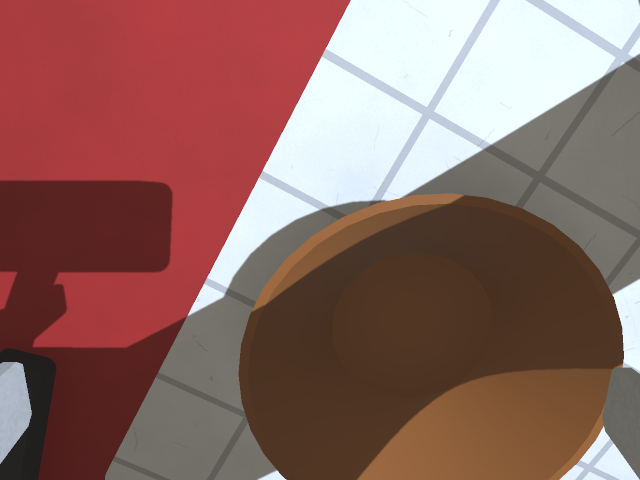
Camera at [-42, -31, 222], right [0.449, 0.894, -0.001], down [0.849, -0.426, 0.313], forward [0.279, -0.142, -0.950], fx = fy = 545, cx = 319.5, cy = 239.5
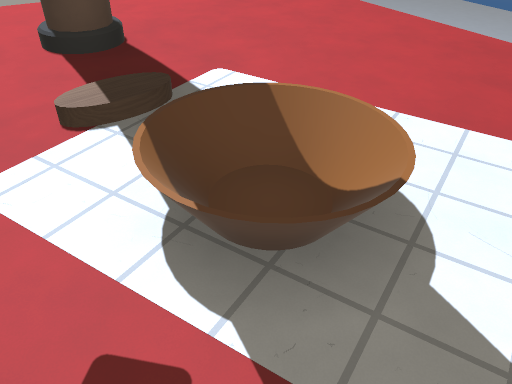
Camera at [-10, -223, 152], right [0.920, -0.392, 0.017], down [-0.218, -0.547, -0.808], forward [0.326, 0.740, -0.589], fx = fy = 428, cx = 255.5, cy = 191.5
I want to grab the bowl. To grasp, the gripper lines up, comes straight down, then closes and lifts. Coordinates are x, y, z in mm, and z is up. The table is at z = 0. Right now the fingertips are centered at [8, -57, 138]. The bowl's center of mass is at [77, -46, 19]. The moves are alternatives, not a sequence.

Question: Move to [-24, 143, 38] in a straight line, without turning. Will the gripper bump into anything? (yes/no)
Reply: no

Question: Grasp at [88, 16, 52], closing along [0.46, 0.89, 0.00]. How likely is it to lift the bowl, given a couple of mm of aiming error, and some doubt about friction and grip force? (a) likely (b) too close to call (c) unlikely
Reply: c

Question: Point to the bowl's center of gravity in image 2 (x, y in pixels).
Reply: [271, 176]
